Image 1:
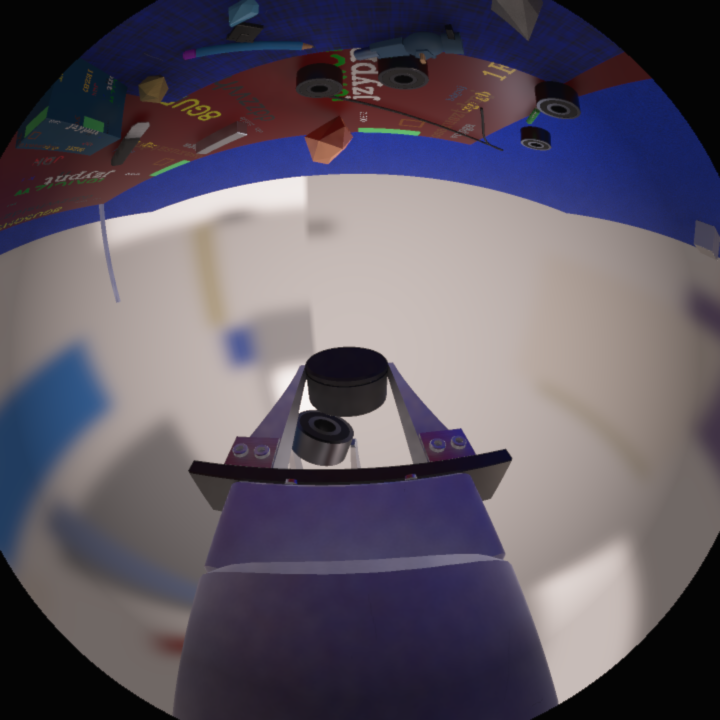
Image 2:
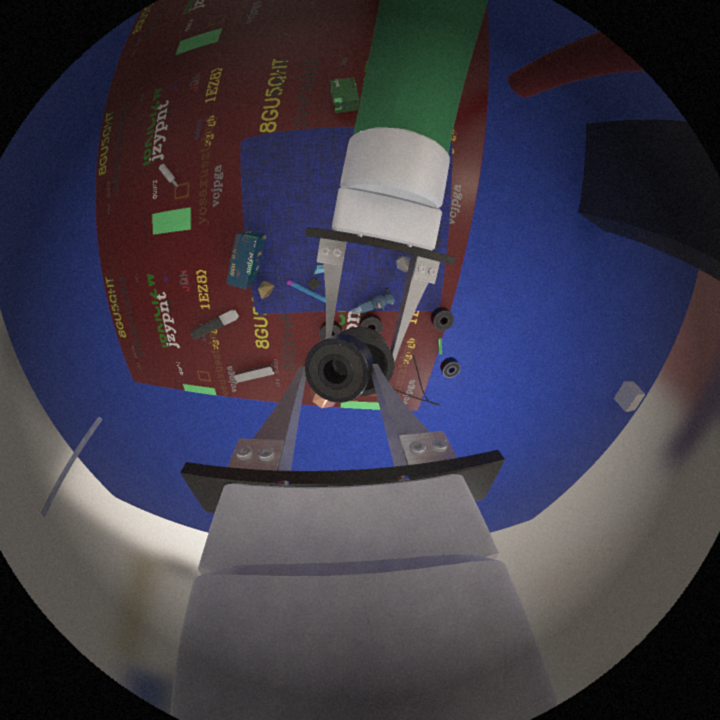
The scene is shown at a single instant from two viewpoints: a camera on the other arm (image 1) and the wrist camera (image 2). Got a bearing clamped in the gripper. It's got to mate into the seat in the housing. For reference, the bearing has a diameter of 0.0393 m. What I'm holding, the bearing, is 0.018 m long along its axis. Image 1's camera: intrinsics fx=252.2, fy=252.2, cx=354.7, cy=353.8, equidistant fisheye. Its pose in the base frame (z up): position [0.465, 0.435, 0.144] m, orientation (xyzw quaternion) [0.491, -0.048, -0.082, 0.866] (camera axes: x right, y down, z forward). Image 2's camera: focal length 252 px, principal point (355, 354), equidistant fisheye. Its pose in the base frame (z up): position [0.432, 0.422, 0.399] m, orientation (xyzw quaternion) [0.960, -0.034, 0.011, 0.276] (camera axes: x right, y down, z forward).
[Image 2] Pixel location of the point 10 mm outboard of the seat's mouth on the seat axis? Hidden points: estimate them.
(362, 374)
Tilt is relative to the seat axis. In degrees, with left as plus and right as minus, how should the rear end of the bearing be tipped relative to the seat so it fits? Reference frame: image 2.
-16°
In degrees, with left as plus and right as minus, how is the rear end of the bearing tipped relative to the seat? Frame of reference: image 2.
+16°
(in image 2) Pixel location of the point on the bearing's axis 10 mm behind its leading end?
(339, 368)
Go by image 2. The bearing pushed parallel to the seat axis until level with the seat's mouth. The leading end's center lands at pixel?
(342, 353)
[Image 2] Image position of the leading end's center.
(343, 364)
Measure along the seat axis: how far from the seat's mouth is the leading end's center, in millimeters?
17.1 mm
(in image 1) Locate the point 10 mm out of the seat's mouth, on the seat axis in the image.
(348, 407)
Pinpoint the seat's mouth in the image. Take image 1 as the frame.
(347, 394)
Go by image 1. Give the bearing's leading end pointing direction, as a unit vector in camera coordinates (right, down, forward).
[0.30, -0.93, -0.22]
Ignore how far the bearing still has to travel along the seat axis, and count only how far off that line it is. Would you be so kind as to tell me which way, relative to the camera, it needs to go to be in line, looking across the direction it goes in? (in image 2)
Away from the camera
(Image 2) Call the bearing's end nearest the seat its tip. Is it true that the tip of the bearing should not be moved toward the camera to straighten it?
No
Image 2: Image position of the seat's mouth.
(361, 368)
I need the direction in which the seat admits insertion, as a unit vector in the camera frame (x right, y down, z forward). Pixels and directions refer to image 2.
[-0.07, -0.39, 0.92]
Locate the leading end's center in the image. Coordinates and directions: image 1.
(324, 425)
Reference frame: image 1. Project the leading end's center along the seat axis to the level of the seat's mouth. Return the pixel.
(322, 403)
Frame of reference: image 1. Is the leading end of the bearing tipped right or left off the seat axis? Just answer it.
Right
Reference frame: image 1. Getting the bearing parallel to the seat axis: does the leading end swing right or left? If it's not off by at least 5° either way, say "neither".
Left
